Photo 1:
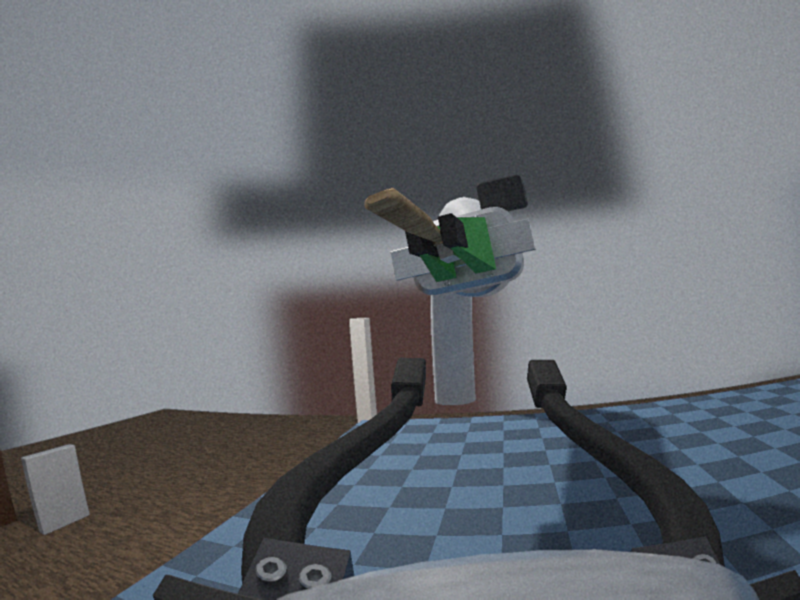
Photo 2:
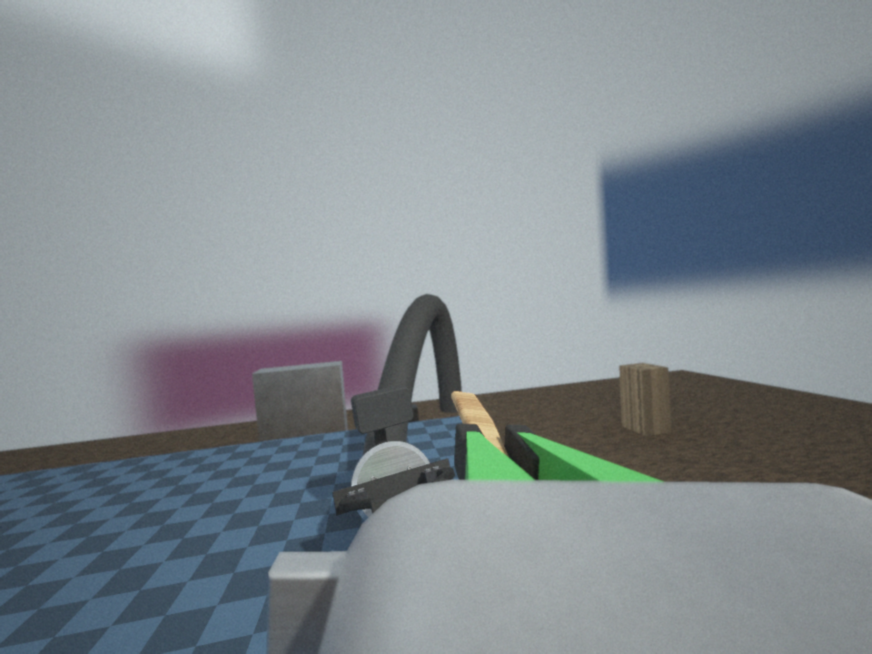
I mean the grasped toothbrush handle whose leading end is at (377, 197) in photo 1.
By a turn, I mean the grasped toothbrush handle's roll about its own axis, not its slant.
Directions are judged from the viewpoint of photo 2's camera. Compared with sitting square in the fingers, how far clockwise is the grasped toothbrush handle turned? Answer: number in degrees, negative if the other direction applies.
6
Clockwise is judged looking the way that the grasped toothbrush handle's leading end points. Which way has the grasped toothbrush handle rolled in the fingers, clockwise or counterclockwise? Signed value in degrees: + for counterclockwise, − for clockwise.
-6
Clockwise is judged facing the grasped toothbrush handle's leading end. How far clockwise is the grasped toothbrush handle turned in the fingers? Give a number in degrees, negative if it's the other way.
-6
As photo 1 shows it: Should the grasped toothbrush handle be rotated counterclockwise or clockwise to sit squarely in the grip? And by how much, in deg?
6 deg clockwise
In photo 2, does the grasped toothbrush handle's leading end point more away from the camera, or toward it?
Away
